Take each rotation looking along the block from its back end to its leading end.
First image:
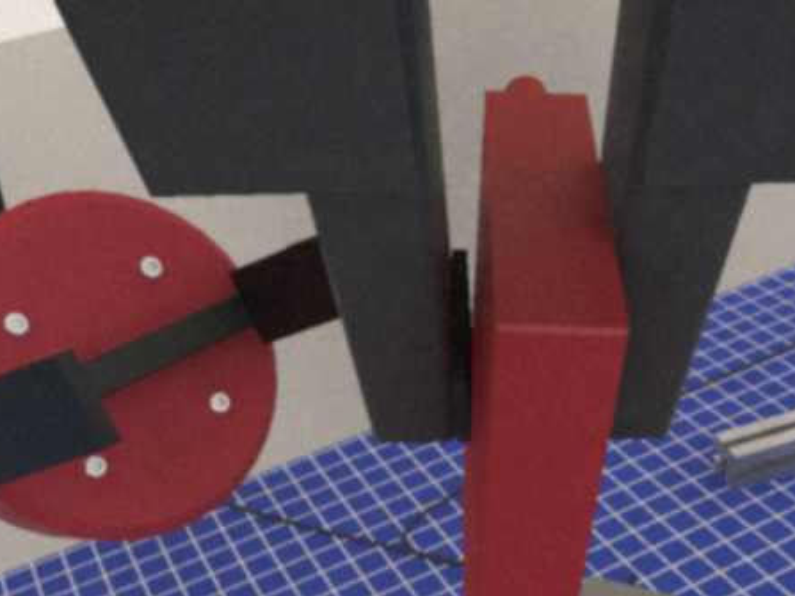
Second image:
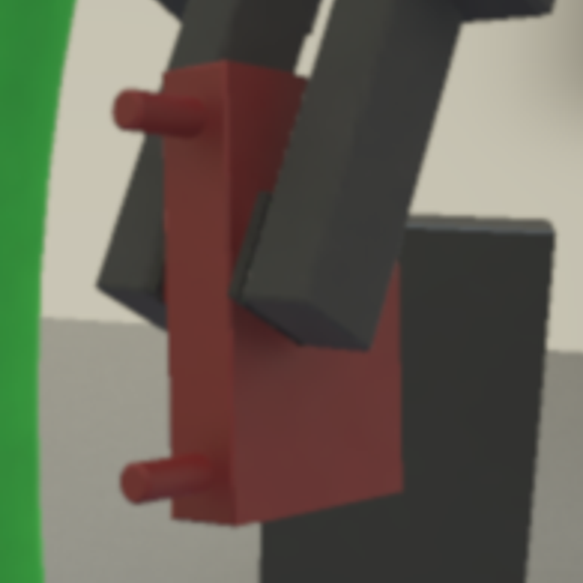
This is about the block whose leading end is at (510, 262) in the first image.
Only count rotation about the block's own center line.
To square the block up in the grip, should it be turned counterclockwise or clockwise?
counterclockwise

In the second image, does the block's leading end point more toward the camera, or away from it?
toward
